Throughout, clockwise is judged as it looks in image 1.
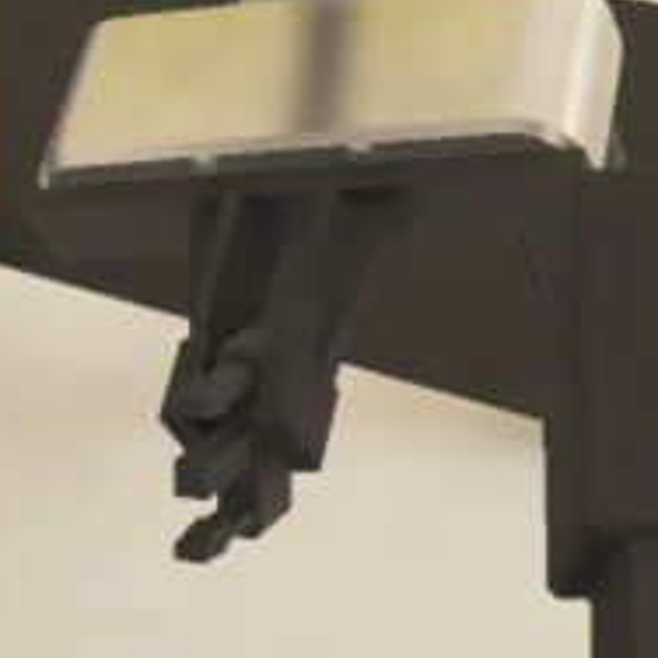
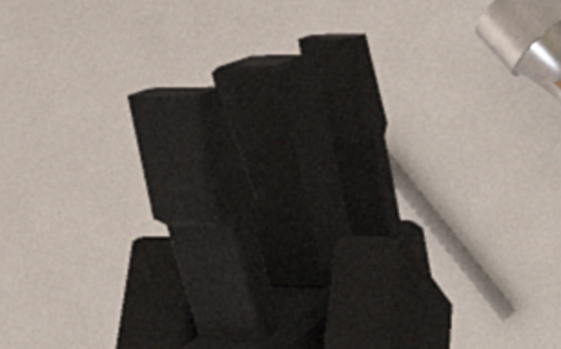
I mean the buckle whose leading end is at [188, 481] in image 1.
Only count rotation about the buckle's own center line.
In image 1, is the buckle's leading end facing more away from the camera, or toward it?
toward
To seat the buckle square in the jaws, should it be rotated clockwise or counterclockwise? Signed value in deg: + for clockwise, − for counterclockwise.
-9
